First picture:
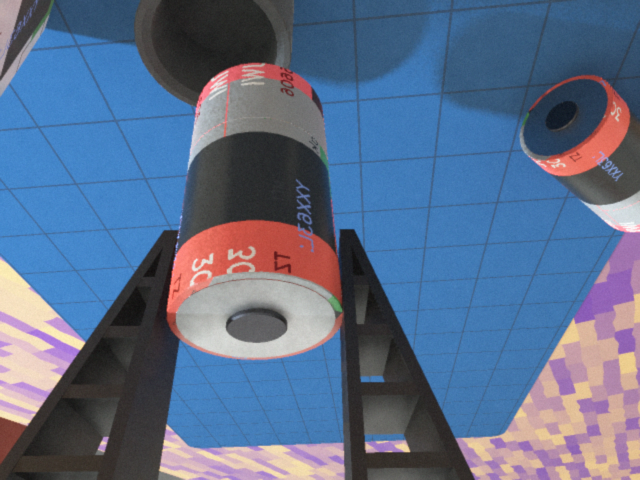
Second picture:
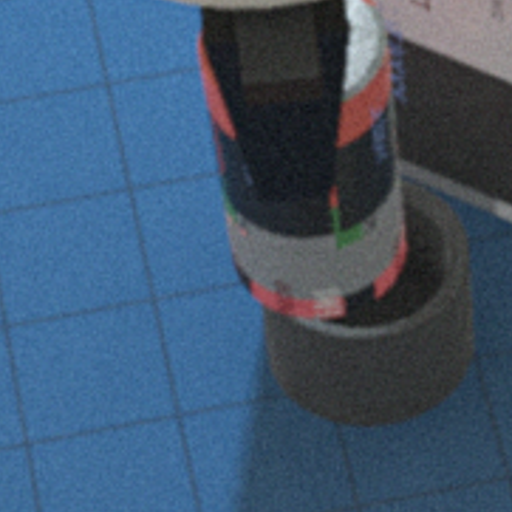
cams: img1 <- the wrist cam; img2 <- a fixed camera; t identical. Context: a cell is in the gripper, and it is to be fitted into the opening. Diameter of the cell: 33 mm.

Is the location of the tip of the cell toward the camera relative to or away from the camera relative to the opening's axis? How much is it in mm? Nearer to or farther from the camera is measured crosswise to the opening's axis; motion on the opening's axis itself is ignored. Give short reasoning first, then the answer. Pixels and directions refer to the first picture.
The first picture: tip at [261, 118], opening at [214, 49]
The second picture: tip at [319, 248], opening at [362, 254]
Let g be the gap along the axis, d the offset away from the first picture's camera, and s the offset to the right in the first picture
s ≈ 15.0 mm
In the first picture it looks 12.9 mm out along the axis: 0.53 g + 0.85 d - 0.08 s = 12.9
In the second picture it looks -8.2 mm across the axis (right is positive): -0.97 d - 0.23 s = -8.2
Solving: g = 18.8 mm, d = 4.9 mm
Answer: 4.9 mm away
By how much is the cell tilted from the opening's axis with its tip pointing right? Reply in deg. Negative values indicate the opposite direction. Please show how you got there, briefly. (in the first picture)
Tip at [261, 118]
50 mm back along its center line: [257, 275]
If it were straight, that would be at [244, 273]
The difference has a component of 13.4 px right
At about 4.98 px/mm, that's 13.4 / 4.98 = 2.7 mm
Its back end leans asin(2.7 / 50) = 3° that way, so its tip points left
Answer: -3
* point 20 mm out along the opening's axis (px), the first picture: [204, 92]
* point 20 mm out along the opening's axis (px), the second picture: [356, 188]
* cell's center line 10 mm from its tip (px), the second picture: [315, 217]
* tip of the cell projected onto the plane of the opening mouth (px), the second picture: [325, 310]
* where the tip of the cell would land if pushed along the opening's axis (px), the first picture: [265, 77]
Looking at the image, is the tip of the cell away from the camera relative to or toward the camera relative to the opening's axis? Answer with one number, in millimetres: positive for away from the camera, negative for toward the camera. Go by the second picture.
-13.4
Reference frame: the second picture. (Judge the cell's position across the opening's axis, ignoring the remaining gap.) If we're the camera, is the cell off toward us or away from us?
toward us
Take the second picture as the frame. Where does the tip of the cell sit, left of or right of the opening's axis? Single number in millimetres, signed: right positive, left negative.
-8.3
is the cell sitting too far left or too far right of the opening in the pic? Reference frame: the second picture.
too far left
